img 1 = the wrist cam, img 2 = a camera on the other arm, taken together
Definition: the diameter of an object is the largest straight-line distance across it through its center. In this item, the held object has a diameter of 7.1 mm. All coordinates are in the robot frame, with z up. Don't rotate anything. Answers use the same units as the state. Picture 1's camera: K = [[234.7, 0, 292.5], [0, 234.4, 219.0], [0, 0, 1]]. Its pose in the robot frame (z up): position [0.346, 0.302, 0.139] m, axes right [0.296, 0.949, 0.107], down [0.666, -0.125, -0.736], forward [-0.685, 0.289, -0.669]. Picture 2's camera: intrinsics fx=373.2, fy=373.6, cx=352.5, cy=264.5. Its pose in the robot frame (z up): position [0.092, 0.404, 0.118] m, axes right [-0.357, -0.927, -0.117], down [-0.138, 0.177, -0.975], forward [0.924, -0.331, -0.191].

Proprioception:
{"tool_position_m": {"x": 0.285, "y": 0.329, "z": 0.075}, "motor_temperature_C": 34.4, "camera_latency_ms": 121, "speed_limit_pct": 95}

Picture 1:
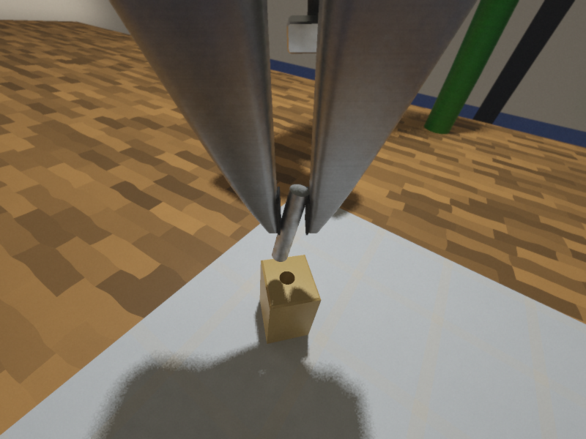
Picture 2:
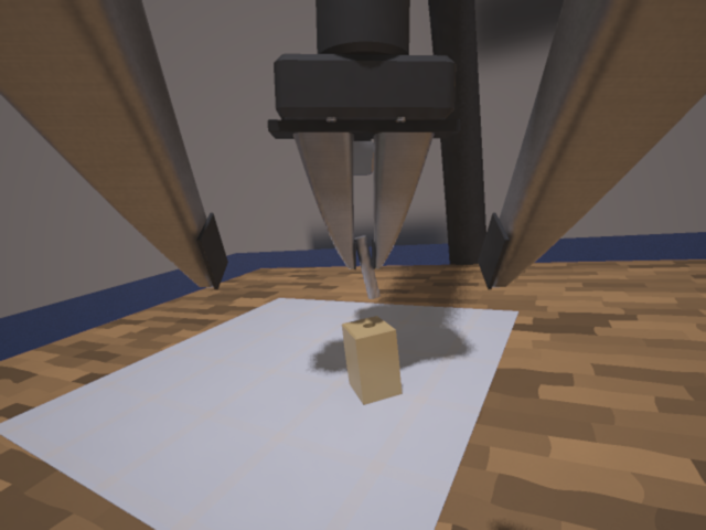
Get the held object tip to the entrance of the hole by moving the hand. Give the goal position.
{"x": 0.286, "y": 0.334, "z": 0.058}
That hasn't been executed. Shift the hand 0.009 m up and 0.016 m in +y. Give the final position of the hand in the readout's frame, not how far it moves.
{"x": 0.285, "y": 0.345, "z": 0.084}
